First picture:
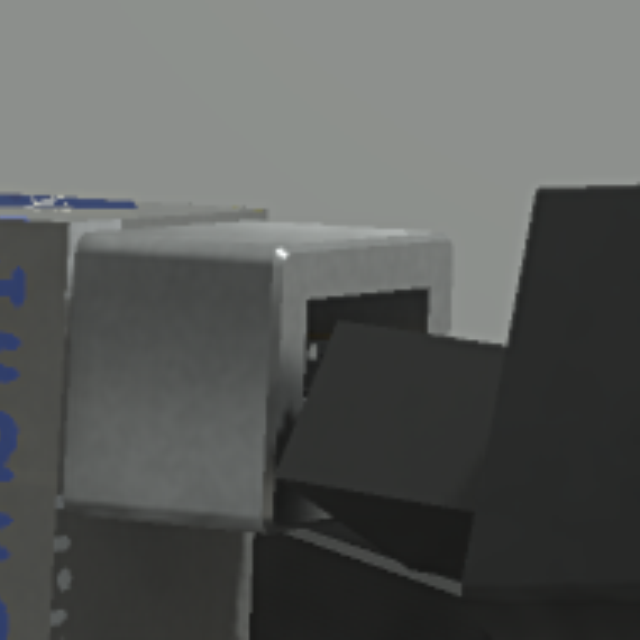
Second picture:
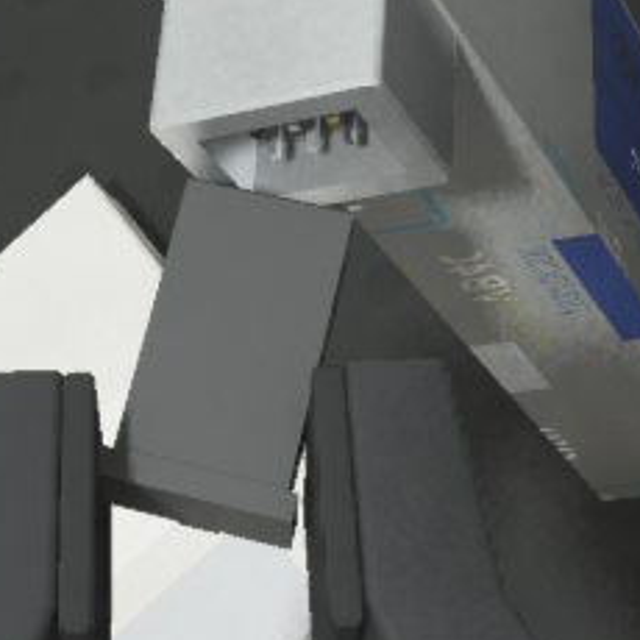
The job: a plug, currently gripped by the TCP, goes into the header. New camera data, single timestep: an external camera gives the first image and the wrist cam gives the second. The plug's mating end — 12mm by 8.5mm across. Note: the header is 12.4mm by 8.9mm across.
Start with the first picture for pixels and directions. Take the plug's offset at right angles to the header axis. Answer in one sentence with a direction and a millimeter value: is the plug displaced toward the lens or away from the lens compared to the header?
It is displaced 3 mm toward the lens.
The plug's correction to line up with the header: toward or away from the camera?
Away
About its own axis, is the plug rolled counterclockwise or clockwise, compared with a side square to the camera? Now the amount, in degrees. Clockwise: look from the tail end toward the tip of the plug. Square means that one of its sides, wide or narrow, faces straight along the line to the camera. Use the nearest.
17° clockwise
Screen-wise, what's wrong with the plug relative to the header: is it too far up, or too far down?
It's too far down on the screen.
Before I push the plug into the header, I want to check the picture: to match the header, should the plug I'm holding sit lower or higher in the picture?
higher
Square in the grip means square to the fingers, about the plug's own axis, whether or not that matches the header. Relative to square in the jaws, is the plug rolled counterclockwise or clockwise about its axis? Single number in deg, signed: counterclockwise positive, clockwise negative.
2
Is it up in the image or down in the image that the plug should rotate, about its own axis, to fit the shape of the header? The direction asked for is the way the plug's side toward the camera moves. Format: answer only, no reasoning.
down
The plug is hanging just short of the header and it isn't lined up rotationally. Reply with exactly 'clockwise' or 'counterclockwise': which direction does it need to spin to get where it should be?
counterclockwise
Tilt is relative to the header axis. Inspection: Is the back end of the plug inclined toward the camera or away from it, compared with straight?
The back end is inclined 11° toward the camera.
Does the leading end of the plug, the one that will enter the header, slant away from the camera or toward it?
away
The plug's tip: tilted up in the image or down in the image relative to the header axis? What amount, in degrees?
3° up
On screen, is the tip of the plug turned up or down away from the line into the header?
up
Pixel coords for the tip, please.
(370, 445)
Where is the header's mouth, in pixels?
(366, 378)
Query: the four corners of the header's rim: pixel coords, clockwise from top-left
(307, 299), (429, 286), (422, 455), (299, 475)
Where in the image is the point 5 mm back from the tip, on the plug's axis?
(443, 457)
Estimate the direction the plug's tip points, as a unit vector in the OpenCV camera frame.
[-0.80, 0.01, 0.60]
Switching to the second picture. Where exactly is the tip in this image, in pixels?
(271, 215)
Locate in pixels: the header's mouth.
(301, 156)
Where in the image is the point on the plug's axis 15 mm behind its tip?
(221, 409)
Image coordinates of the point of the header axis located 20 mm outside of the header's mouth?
(282, 416)
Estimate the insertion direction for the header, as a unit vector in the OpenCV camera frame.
[0.11, -0.86, 0.50]
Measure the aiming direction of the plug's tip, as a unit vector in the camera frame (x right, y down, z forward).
[0.26, -0.89, 0.37]
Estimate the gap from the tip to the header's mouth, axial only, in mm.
3
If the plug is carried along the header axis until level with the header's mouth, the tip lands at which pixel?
(273, 185)
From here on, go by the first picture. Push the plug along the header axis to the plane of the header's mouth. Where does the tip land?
(327, 442)
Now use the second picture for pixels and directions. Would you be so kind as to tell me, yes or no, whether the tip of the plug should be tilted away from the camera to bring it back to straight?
Yes
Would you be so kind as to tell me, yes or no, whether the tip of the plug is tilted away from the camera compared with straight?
No
